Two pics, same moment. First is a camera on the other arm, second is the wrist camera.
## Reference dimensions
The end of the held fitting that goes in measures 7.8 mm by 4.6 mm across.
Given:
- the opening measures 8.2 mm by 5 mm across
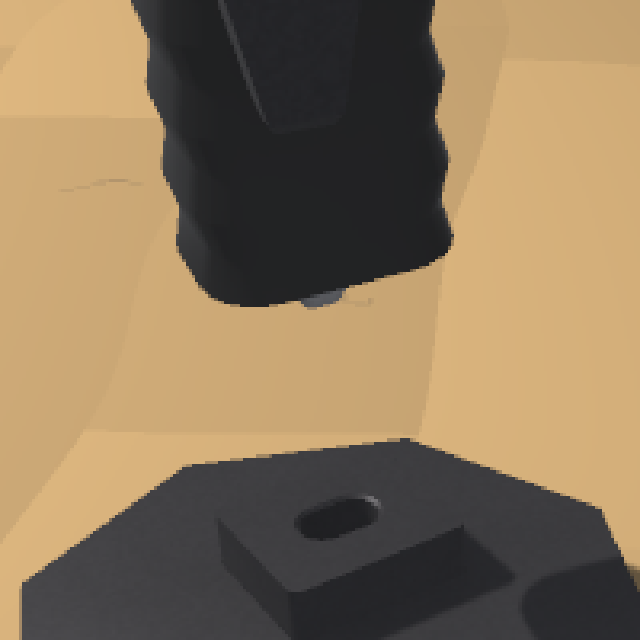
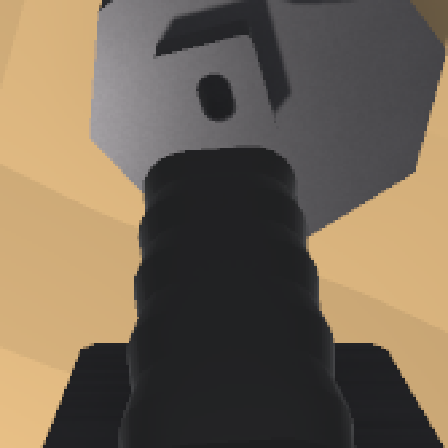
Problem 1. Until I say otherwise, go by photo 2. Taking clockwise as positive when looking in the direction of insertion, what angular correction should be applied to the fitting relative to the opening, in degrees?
-11°
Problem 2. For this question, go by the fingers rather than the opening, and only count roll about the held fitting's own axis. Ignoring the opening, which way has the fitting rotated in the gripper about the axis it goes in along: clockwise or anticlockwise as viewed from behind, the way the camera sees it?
anticlockwise
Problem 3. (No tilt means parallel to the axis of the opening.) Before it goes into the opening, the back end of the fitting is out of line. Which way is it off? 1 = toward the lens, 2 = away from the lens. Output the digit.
2
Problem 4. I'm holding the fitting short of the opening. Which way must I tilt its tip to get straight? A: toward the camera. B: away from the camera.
B
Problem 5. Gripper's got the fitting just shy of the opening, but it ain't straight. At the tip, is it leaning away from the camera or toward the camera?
Toward
